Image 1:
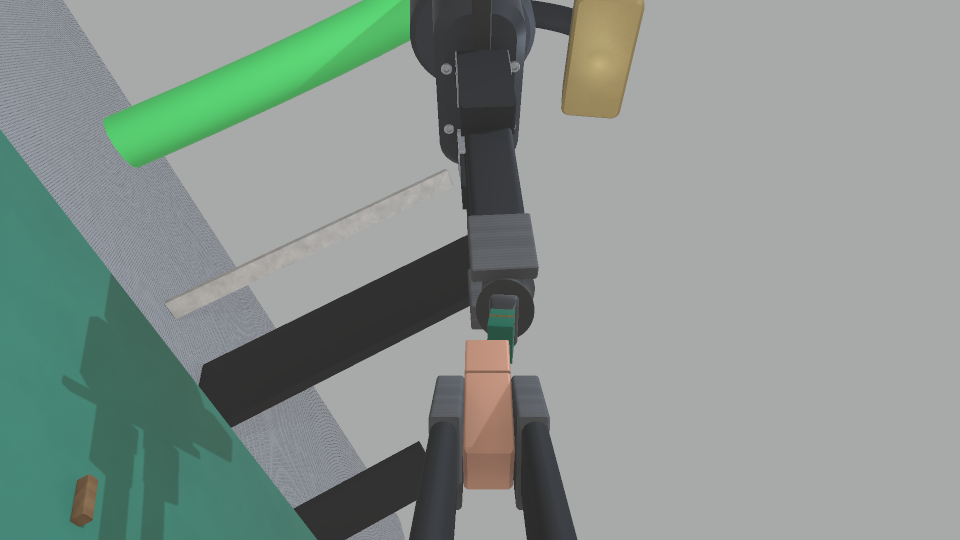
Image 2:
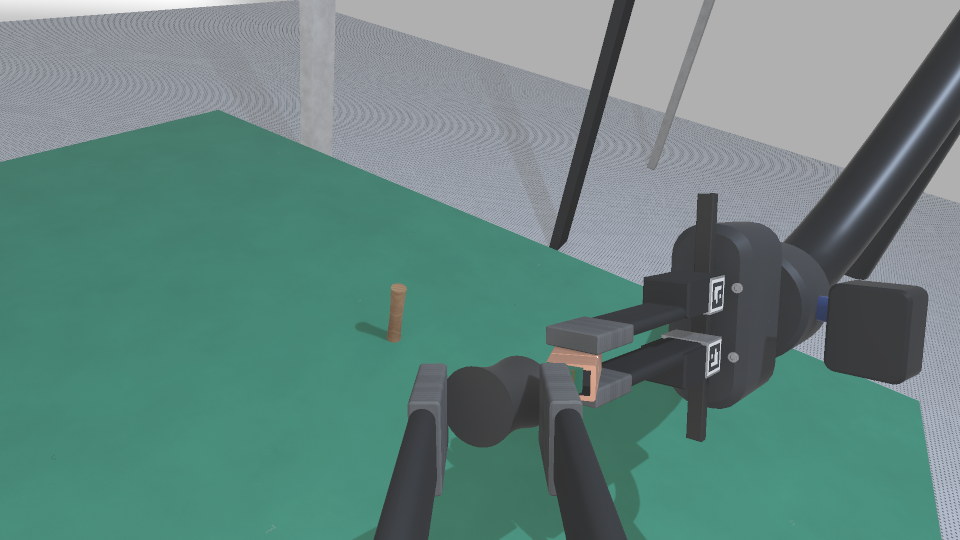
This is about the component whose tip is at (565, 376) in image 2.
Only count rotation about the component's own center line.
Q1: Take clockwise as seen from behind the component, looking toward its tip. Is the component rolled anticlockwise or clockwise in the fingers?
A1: Clockwise
